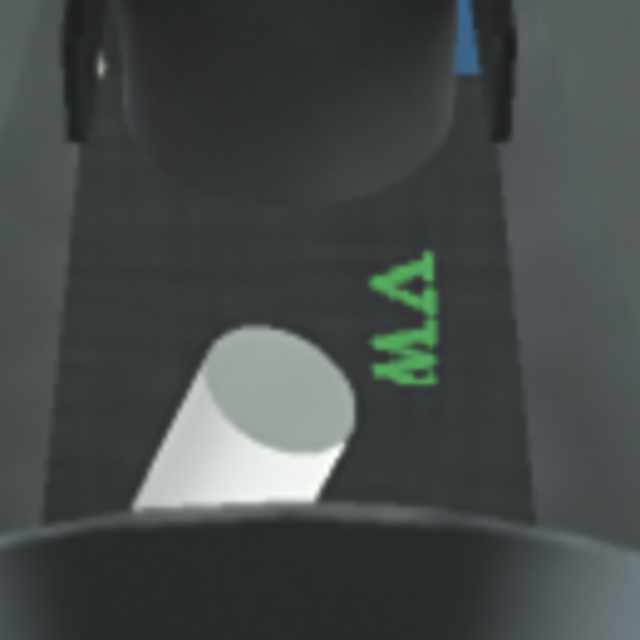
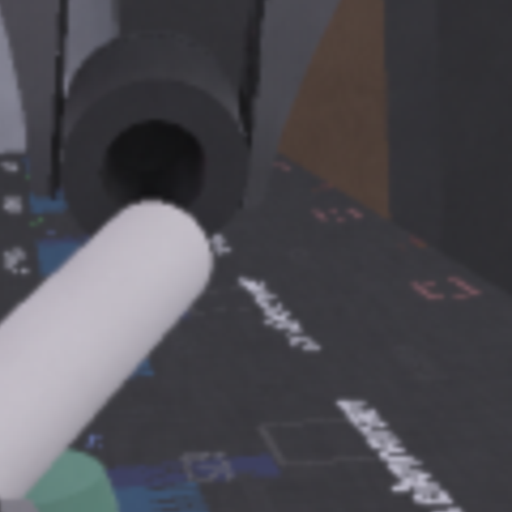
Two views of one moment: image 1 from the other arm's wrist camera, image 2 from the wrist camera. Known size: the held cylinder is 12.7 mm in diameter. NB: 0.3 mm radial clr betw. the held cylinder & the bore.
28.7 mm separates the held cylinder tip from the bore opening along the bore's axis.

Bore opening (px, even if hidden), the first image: [288, 97]
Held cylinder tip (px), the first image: [280, 389]
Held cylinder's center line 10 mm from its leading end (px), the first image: [236, 473]
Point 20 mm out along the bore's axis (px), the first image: [288, 308]
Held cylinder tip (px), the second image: [156, 257]
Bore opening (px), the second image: [154, 171]
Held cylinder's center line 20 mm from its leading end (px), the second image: [91, 323]
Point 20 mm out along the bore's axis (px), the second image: [159, 228]
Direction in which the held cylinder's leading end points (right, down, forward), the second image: [0.44, -0.44, 0.78]
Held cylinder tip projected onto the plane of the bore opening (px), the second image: [148, 172]
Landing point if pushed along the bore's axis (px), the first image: [280, 96]
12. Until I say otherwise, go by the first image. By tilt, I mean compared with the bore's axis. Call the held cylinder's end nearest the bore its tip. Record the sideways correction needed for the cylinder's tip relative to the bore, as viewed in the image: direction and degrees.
Left, 21°
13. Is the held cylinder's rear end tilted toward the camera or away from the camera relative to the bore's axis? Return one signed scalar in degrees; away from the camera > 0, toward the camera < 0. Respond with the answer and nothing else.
+1
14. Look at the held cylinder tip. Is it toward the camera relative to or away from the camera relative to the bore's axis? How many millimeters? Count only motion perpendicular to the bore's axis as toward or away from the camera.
0 mm
